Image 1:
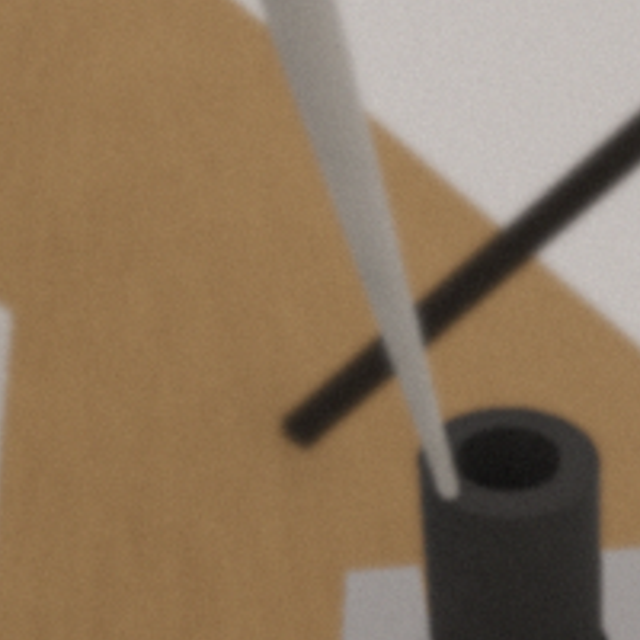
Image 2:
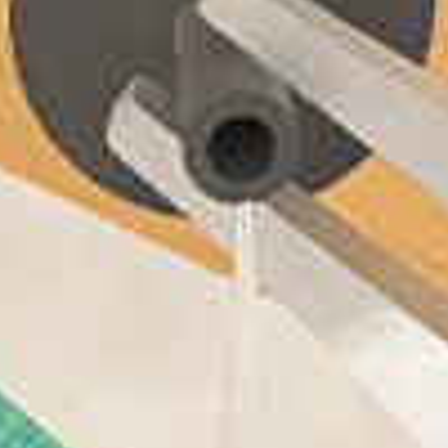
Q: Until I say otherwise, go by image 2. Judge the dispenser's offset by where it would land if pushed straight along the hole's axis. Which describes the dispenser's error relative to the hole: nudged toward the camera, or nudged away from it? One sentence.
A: It's nudged away from the camera.
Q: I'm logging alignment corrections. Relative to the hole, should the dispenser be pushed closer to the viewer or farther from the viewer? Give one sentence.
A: It should be pushed closer to the viewer.
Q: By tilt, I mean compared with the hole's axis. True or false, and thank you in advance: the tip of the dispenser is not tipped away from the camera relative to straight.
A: True
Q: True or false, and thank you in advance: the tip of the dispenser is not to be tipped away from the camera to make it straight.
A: False
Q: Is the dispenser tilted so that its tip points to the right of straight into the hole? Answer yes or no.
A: yes
